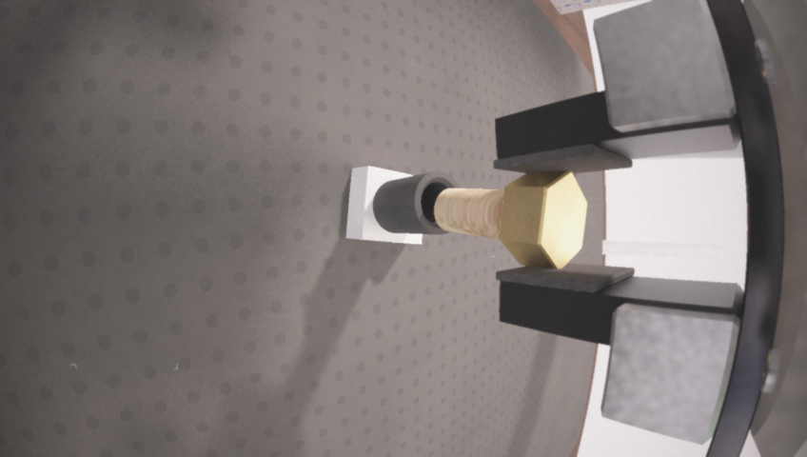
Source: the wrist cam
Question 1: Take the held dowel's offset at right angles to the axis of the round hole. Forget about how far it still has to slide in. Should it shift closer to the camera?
Yes

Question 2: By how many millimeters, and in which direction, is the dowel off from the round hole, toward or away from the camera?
1.0 mm away from the camera

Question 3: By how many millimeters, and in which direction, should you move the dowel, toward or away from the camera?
1.0 mm toward the camera

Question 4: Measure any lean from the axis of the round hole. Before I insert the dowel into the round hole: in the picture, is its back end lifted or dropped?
Dropped

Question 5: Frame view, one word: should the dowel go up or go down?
up

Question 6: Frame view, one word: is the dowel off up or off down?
down
